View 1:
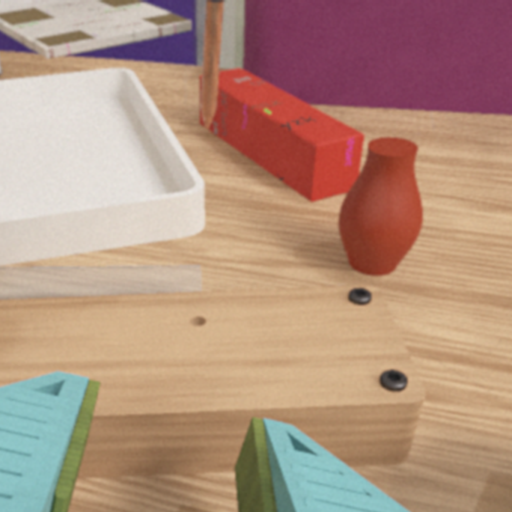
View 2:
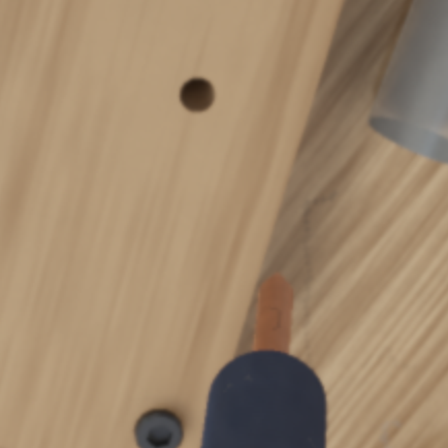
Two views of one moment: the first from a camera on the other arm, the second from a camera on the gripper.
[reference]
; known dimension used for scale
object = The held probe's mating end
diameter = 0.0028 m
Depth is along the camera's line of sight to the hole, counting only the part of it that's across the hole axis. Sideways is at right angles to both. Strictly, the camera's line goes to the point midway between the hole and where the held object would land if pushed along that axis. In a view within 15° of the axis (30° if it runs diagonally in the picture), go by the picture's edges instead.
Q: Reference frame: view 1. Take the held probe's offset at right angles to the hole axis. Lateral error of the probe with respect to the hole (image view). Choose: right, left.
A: Right

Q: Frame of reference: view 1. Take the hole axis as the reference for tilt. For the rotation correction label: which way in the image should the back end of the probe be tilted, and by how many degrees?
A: Left, 4°

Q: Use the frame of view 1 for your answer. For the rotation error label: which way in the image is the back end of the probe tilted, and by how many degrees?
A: Right, 4°

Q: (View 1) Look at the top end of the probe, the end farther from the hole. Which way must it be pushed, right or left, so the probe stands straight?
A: Left

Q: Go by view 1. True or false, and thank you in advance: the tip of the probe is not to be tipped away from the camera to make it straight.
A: True

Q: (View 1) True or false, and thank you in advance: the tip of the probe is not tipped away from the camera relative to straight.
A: False

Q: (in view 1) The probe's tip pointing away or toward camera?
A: away

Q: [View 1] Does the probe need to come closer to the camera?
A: Yes.

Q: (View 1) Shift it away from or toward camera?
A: Toward
